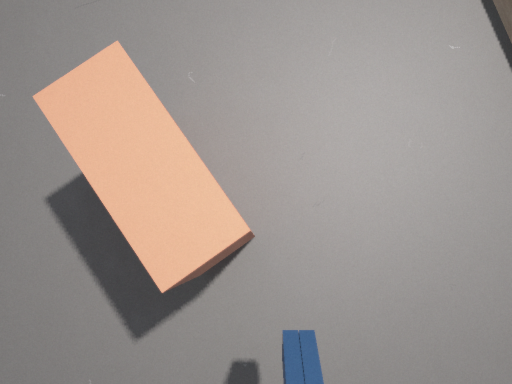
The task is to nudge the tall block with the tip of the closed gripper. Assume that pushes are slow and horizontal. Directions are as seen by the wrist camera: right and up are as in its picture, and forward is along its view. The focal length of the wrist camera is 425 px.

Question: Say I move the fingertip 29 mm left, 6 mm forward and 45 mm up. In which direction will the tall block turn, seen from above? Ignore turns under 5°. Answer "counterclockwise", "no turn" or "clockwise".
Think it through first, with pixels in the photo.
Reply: The push goes from [297, 342] to [199, 189].
In the photo, it goes mostly up.
The center of mass is at [166, 180]. Projected to the push's height, it's at [153, 171].
The push's line passes right of the center of mass.
Pushing up, right of the center of mass, turns it counterclockwise.
Answer: counterclockwise
